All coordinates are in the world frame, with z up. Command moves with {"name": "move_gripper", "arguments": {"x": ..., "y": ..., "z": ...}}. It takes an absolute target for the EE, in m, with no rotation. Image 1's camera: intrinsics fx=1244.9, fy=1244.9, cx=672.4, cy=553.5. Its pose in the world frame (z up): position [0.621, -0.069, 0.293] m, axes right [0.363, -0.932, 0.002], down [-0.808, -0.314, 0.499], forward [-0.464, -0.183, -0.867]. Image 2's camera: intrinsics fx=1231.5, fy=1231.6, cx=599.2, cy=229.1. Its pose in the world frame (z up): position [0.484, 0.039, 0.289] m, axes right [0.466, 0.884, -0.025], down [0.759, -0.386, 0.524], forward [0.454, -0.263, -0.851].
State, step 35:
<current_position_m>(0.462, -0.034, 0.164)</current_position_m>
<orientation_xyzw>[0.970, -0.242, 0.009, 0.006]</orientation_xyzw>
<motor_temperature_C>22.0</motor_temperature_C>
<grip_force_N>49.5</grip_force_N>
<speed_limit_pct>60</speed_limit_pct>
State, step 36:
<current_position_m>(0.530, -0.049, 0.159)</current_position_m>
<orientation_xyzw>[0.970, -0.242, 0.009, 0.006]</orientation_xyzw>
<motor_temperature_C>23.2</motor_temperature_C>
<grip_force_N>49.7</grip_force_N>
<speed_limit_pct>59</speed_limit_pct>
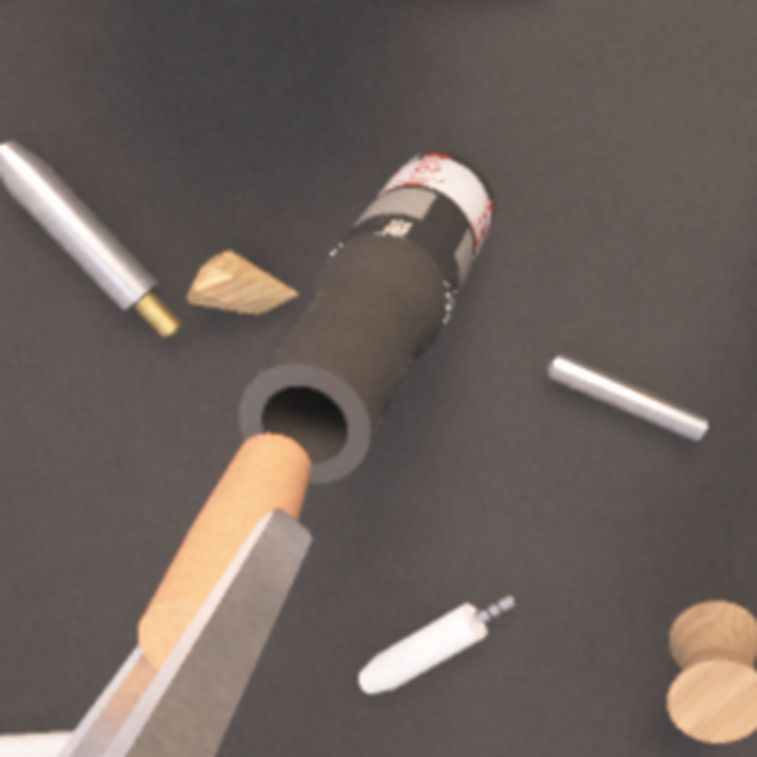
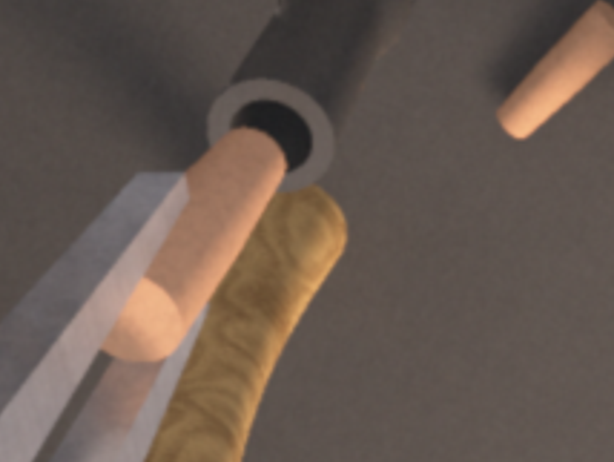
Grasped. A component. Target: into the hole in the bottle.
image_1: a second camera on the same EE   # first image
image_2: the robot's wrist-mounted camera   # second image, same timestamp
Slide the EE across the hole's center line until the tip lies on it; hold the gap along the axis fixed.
{"name": "move_gripper", "arguments": {"x": 0.532, "y": -0.050, "z": 0.159}}

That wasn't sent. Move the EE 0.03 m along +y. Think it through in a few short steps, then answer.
Now at (0.530, -0.049, 0.159)
Move by (0.000, 0.030, 0.000)
x: 0.530 + 0.000 = 0.530
y: -0.049 + 0.030 = -0.019
z: 0.159 + 0.000 = 0.159
Final answer: {"name": "move_gripper", "arguments": {"x": 0.530, "y": -0.019, "z": 0.159}}

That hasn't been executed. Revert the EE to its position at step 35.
{"name": "move_gripper", "arguments": {"x": 0.462, "y": -0.034, "z": 0.164}}
